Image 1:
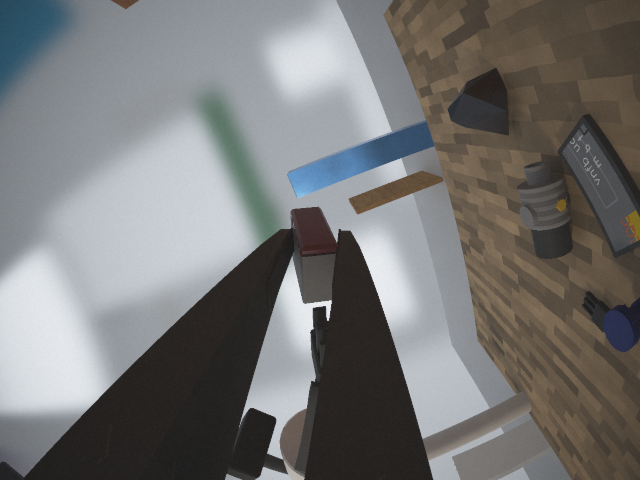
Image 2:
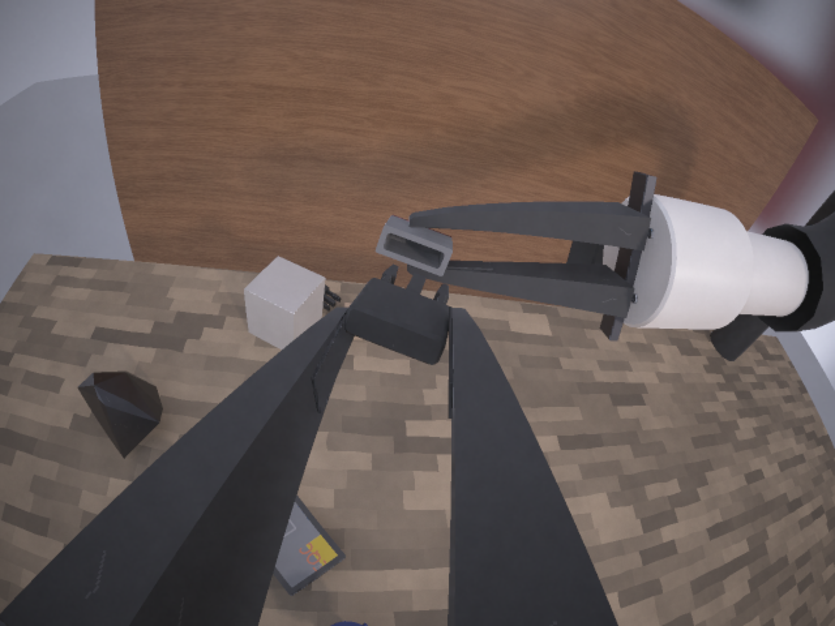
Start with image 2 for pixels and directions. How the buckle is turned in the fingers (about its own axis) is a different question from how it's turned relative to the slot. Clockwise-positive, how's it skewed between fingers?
+20°
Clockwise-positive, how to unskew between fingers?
-20°
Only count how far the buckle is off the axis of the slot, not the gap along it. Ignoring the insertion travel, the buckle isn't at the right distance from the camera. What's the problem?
It's too far from the camera.
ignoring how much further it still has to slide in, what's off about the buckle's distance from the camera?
it's too far
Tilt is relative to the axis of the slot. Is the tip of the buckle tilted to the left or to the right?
The tip is tilted to the right.
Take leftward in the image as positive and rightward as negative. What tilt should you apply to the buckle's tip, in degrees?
5°
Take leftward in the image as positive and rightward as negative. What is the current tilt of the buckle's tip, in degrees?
-5°
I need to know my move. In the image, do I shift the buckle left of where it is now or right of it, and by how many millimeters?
Left of it, 4.3 mm
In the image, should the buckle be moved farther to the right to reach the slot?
No
